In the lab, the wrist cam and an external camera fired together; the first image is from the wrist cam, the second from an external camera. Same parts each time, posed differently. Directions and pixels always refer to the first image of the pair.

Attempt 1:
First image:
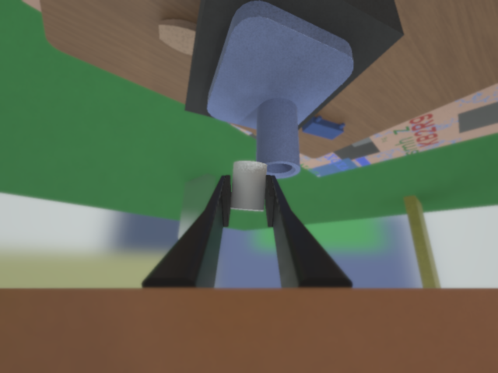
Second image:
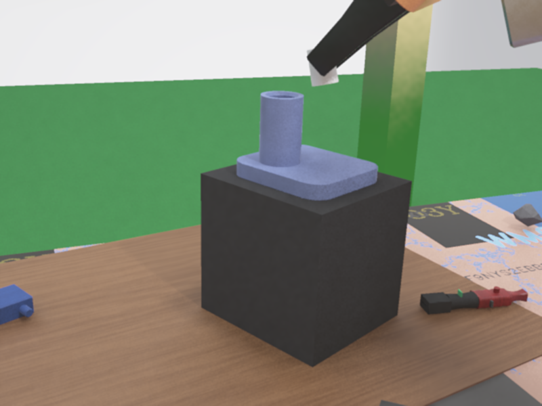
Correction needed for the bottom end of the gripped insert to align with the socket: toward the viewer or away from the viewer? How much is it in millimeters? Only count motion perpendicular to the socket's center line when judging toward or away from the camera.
away, 23.8 mm
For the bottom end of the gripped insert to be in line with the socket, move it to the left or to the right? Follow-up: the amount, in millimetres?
right, 15.2 mm
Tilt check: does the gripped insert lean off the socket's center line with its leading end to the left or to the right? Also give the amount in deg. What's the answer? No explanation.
right, 4 degrees
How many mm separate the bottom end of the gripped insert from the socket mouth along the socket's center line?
6.4 mm

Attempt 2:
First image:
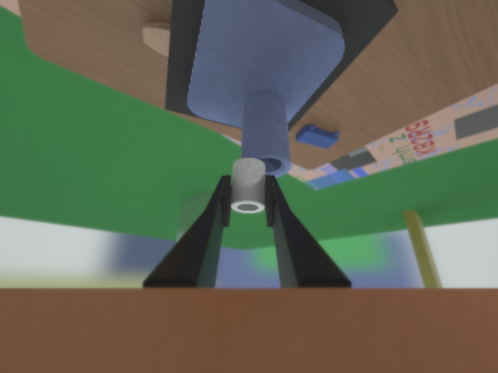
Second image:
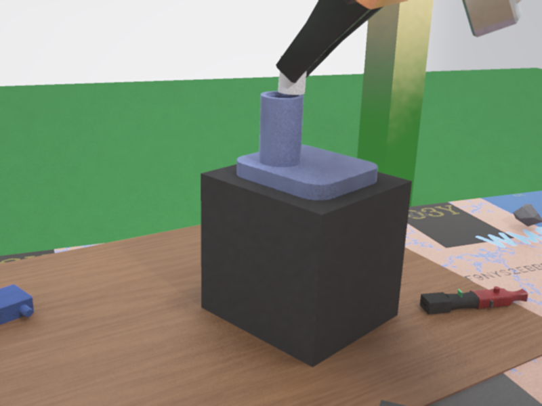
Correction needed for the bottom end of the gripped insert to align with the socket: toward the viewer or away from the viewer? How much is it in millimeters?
away, 3.2 mm
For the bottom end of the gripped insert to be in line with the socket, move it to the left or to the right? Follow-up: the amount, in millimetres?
right, 8.8 mm
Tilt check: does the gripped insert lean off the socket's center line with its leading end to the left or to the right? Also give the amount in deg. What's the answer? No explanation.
right, 2 degrees
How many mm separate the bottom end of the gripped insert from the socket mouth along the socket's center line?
0.5 mm
